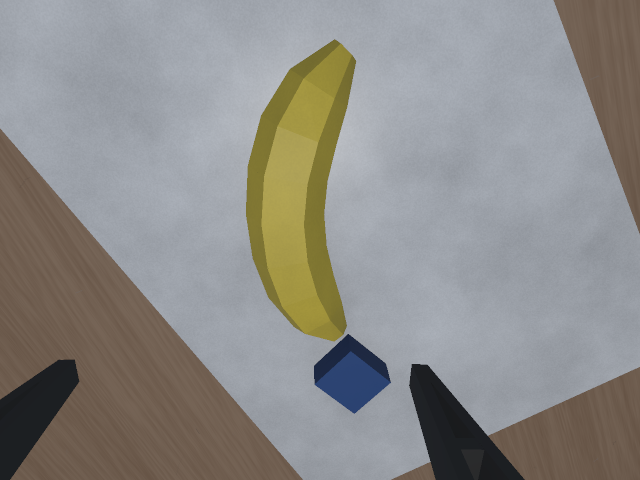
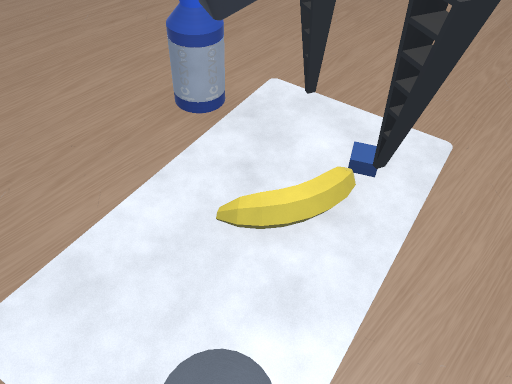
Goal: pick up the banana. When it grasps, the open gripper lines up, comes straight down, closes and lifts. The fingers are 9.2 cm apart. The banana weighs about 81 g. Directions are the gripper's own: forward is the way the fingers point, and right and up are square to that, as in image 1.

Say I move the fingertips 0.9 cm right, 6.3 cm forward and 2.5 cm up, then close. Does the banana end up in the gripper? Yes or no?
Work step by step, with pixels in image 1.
Open fingertips: (174, 216) and (406, 220)
Their height above the table: 3.6 cm
Way in: clear.
Between the pads: nothing. They close 0.6 cm short of it.
Answer: No
